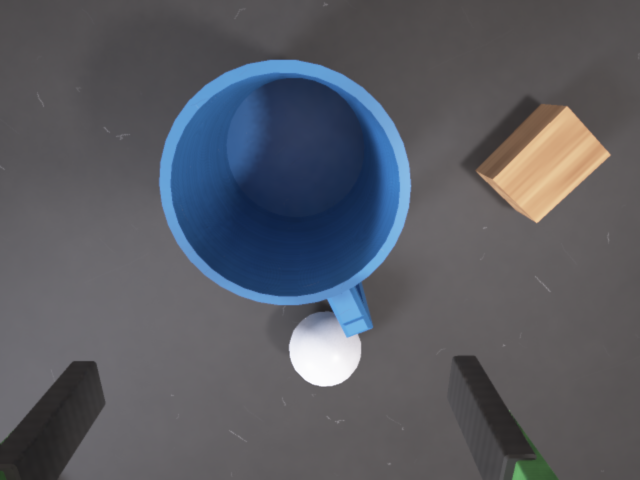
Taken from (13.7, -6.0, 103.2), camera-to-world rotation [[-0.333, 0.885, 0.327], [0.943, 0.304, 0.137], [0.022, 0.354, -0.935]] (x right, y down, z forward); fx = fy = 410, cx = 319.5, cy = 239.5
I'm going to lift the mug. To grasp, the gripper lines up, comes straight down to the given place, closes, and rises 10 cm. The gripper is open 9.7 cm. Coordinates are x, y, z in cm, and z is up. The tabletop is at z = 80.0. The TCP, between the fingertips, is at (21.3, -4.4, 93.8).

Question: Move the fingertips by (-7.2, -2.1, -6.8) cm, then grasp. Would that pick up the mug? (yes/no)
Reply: no
